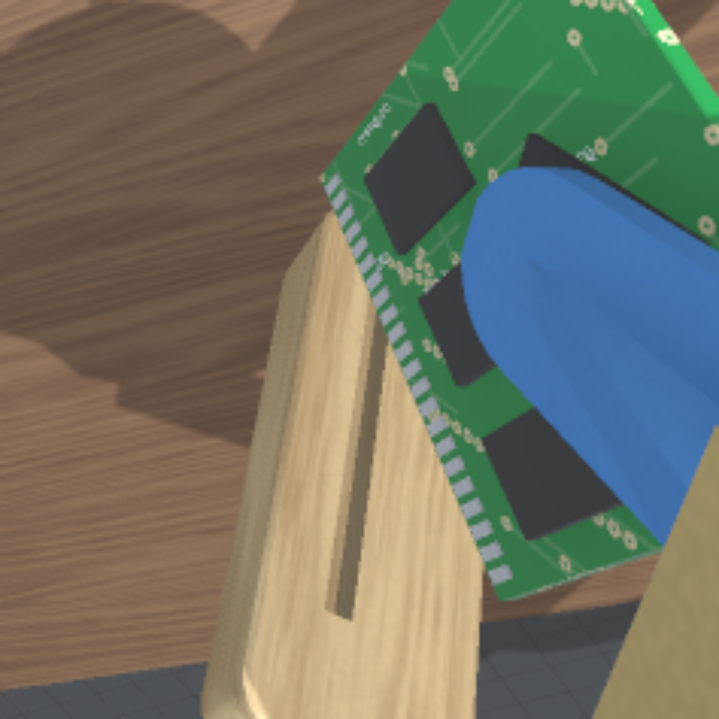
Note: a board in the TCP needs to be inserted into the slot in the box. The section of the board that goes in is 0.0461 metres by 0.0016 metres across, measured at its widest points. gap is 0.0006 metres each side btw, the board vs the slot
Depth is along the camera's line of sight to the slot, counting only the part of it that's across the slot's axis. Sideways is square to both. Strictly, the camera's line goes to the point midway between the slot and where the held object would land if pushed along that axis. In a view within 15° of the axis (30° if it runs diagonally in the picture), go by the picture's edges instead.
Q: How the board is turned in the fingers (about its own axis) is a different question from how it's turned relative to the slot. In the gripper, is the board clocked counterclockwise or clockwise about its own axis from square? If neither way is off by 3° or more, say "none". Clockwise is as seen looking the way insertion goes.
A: Counterclockwise
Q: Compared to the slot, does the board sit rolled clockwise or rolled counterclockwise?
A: Counterclockwise
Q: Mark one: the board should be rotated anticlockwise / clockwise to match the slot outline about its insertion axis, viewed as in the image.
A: clockwise
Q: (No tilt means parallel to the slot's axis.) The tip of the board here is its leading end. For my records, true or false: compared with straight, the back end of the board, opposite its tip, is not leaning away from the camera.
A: True
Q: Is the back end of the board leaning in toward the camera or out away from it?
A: toward
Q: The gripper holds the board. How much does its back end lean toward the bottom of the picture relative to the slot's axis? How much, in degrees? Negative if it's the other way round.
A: +3
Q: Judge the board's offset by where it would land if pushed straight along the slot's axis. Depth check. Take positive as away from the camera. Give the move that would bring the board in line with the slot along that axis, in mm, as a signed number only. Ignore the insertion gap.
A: +3
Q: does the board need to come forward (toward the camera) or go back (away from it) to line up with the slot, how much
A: back, 3 mm
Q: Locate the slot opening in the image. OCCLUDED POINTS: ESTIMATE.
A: (364, 423)
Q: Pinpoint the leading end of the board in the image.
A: (406, 366)
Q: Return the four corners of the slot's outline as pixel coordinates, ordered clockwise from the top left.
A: (373, 262), (397, 270), (352, 622), (324, 609)
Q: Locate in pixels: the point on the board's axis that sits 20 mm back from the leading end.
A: (501, 289)
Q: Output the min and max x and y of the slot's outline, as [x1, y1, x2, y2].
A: [324, 262, 397, 622]
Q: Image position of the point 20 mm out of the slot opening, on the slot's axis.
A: (439, 349)
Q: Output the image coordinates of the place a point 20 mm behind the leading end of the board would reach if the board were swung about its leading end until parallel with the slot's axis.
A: (500, 272)
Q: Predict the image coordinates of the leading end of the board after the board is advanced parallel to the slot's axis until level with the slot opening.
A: (338, 434)
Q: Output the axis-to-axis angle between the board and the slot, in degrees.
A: 5°
